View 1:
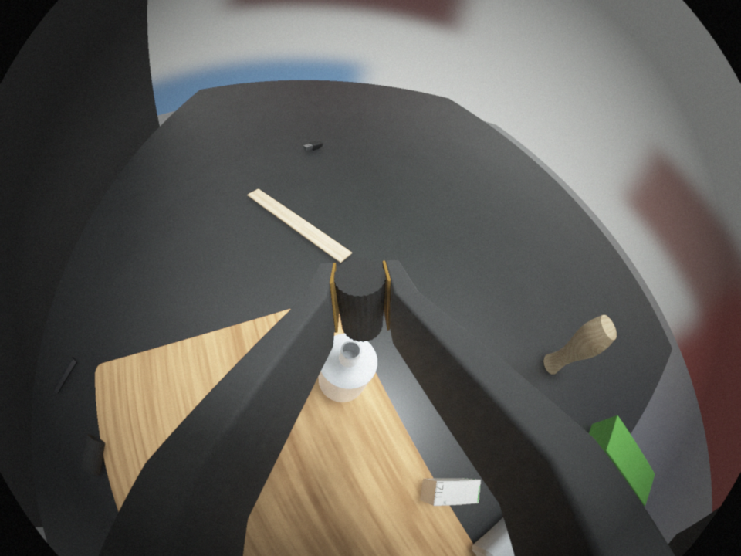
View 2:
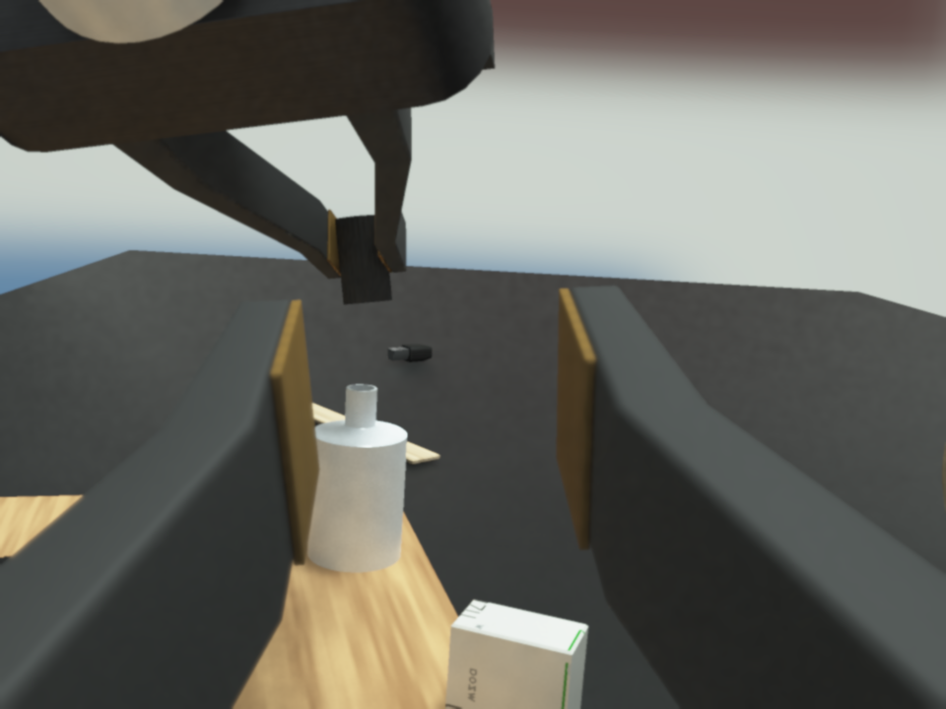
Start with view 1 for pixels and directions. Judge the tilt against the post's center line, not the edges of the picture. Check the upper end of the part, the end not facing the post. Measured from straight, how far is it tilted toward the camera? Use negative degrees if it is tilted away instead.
-2°
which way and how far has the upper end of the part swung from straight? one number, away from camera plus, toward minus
+2°
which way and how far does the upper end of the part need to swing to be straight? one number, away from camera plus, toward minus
-2°
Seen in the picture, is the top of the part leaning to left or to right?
left
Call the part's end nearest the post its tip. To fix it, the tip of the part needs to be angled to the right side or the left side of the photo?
It needs to be angled to the left side.
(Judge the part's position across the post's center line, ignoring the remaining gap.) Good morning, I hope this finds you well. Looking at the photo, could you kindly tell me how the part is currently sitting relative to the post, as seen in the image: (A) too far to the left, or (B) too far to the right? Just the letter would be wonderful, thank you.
B
